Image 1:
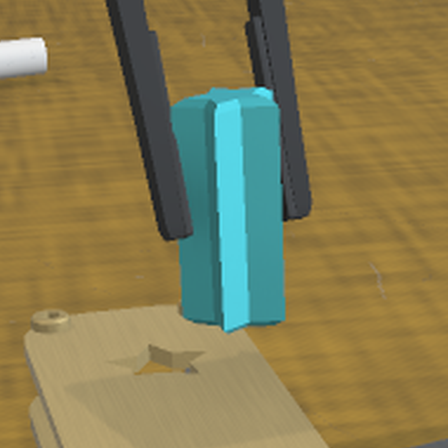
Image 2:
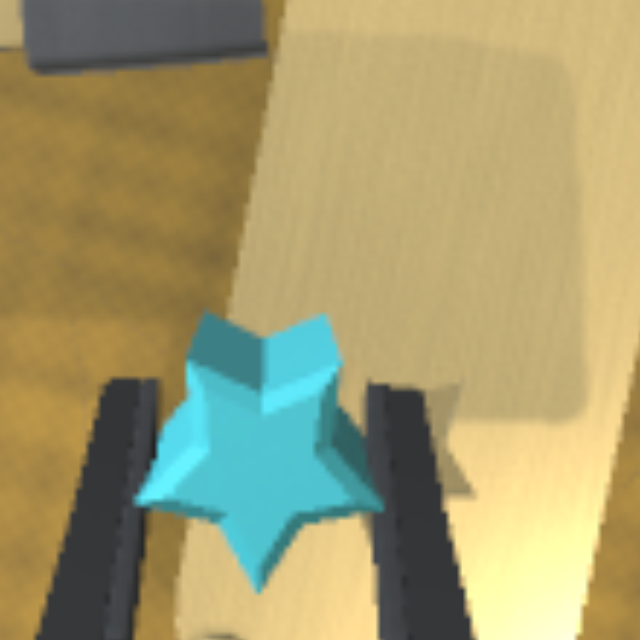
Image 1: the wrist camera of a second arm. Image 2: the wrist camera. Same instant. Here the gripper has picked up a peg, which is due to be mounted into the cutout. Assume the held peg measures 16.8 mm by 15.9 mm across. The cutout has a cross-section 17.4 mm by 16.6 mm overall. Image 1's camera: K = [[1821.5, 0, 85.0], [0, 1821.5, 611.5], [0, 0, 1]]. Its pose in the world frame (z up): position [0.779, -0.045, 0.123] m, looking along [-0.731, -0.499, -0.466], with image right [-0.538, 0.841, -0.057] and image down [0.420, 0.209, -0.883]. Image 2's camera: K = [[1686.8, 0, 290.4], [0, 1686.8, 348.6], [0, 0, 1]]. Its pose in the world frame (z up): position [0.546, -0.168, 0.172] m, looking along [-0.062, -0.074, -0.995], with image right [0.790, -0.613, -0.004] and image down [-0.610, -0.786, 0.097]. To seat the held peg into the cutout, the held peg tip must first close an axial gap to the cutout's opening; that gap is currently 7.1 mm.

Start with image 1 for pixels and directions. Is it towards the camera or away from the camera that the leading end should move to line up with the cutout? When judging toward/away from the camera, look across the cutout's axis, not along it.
away
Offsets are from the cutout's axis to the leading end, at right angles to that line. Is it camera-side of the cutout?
Yes.
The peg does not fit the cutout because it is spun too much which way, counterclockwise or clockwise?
counterclockwise
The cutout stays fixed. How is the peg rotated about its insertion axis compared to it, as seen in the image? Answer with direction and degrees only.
counterclockwise 9 degrees
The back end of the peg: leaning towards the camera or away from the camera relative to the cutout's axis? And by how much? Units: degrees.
away, 1°
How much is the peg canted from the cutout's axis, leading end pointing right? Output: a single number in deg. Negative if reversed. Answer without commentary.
+1
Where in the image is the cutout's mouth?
(159, 362)
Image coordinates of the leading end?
(238, 320)
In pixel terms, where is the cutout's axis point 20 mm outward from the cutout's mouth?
(154, 242)
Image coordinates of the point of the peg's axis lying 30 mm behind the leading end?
(229, 132)
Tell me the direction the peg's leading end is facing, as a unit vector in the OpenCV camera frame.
[0.08, 0.89, 0.45]
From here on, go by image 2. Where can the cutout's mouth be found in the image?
(390, 450)
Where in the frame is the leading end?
(263, 392)
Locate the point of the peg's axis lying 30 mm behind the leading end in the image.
(261, 454)
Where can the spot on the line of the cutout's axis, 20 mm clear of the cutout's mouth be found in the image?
(404, 489)
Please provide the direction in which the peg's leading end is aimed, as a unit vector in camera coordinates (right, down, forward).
[-0.01, -0.12, 0.99]
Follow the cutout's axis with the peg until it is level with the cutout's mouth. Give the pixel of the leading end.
(264, 382)
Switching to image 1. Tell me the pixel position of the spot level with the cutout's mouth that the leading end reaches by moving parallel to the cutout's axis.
(238, 362)
